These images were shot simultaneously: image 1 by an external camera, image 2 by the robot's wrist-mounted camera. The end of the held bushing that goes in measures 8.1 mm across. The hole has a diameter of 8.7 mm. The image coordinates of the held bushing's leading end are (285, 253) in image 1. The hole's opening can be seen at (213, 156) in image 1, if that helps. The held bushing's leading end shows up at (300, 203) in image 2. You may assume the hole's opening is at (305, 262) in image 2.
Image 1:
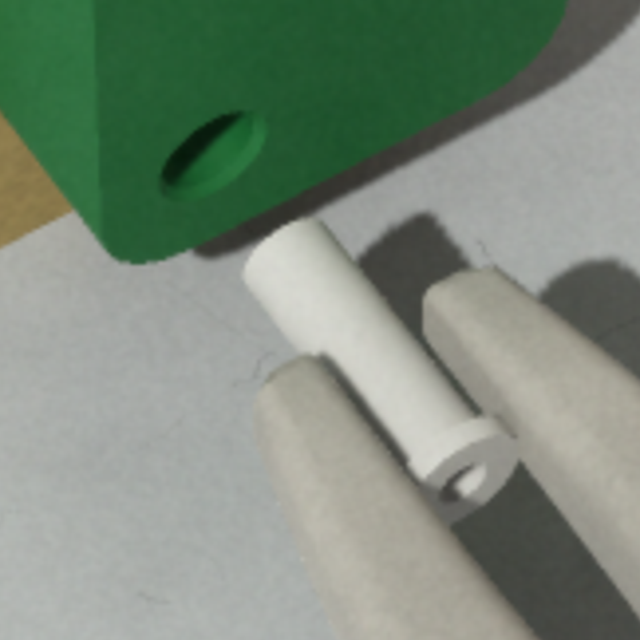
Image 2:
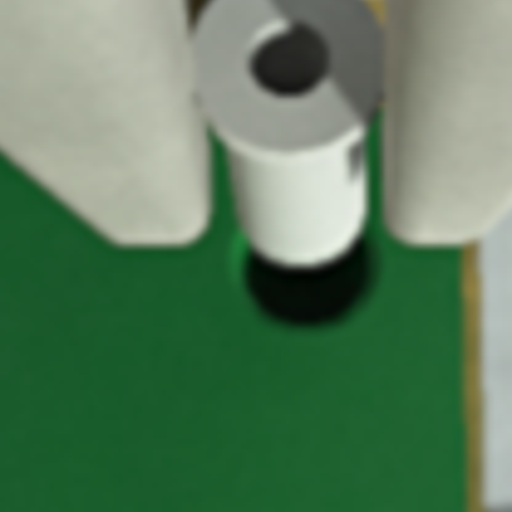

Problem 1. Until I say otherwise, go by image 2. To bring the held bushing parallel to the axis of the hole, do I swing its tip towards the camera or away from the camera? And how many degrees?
0°
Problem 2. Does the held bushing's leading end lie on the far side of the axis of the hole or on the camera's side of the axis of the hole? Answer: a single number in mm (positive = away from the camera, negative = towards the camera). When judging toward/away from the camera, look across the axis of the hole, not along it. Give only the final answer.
0.7
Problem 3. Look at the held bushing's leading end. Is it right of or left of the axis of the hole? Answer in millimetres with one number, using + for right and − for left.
0.0
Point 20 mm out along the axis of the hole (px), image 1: (346, 329)
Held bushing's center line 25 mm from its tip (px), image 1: (456, 474)
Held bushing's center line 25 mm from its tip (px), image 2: (289, 65)
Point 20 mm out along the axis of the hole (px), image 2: (298, 168)
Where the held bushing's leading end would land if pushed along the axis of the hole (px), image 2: (304, 252)
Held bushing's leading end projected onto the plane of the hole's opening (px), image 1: (213, 161)
